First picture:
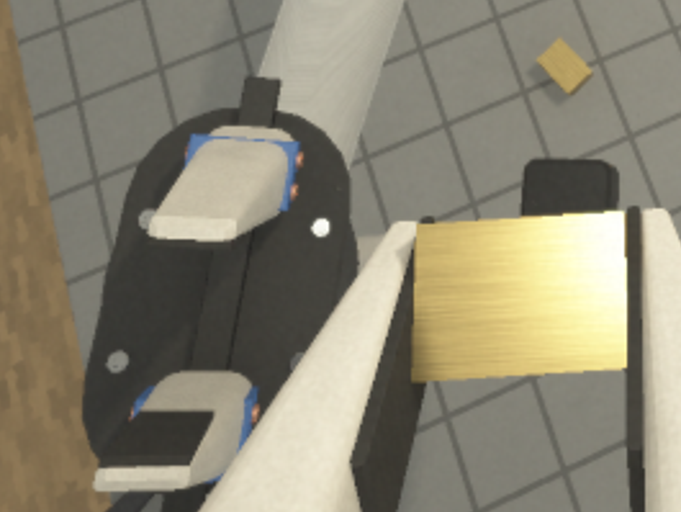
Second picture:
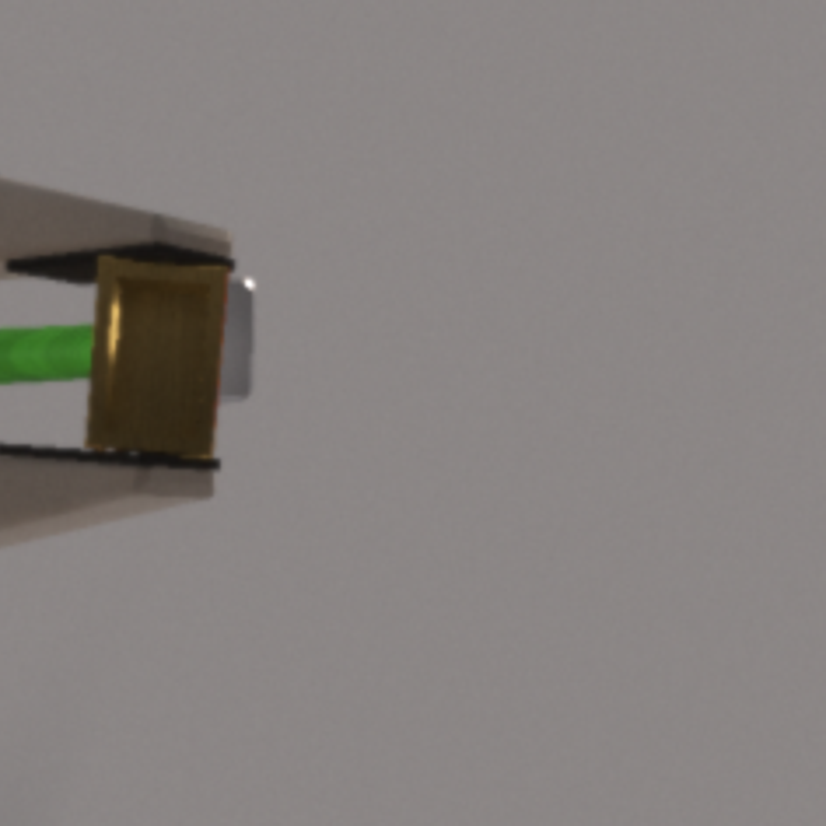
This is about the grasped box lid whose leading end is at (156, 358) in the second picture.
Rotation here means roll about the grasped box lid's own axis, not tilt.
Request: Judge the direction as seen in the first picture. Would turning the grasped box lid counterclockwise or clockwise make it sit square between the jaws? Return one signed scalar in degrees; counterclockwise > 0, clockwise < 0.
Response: -1
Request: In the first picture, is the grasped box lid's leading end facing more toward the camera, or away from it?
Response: Away
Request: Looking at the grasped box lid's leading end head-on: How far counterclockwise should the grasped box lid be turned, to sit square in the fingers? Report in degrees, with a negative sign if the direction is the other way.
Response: 1
